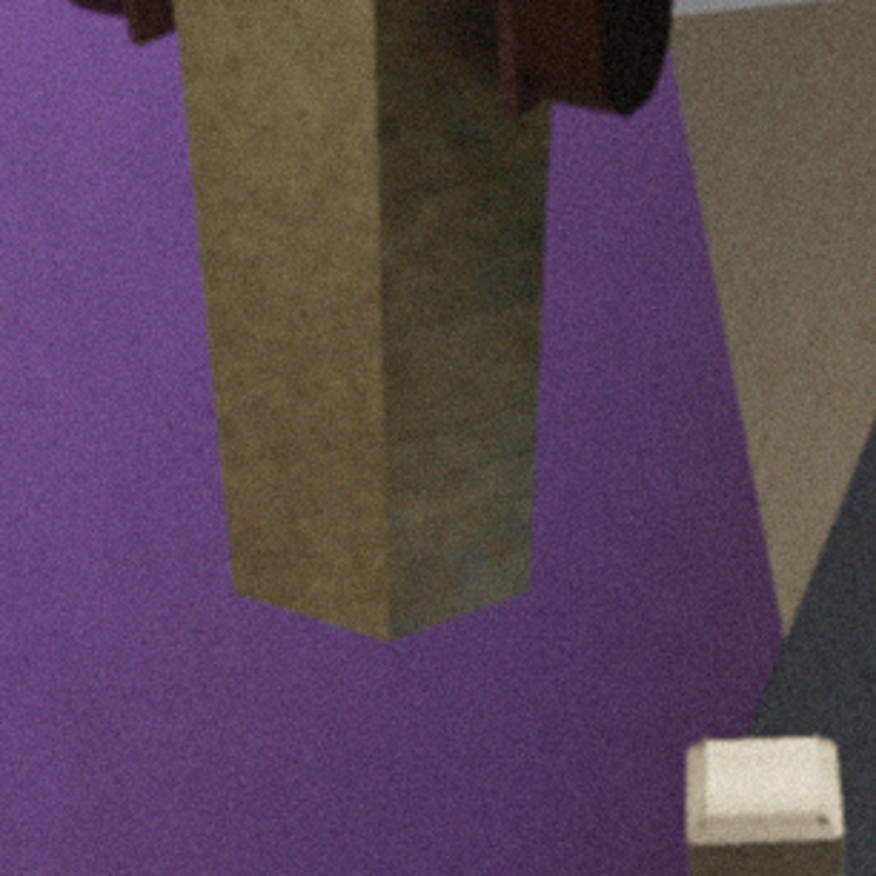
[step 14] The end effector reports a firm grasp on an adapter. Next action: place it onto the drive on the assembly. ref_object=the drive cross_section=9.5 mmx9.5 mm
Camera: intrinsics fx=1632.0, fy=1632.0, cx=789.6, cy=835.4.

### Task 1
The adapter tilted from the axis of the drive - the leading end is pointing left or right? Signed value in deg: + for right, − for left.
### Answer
-9.1
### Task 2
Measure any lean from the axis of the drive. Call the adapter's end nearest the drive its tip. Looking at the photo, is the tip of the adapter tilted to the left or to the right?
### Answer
To the left.
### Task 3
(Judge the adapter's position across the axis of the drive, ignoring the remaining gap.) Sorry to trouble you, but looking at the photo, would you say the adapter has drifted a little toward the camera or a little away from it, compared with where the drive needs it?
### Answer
away
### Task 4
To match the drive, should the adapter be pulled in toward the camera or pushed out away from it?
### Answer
Pulled in
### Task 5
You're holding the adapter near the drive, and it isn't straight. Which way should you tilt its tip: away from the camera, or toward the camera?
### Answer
toward
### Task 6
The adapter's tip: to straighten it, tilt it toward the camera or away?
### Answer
Toward, by 2.6°.
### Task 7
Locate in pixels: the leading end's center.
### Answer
(380, 549)
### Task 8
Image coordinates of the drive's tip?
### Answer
(762, 774)
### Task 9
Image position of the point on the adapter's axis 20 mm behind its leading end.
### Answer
(373, 281)
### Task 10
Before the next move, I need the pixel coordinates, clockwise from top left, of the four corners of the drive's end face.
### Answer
(699, 737), (822, 733), (829, 814), (698, 818)
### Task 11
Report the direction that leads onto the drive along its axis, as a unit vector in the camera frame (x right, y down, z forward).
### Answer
[0.02, 0.75, 0.67]
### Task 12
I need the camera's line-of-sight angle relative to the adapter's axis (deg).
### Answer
56.3
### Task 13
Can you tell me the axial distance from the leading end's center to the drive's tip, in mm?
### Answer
2.8
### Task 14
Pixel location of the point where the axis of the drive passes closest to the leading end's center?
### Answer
(761, 738)
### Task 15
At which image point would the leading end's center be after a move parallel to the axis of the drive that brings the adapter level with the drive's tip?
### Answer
(387, 582)
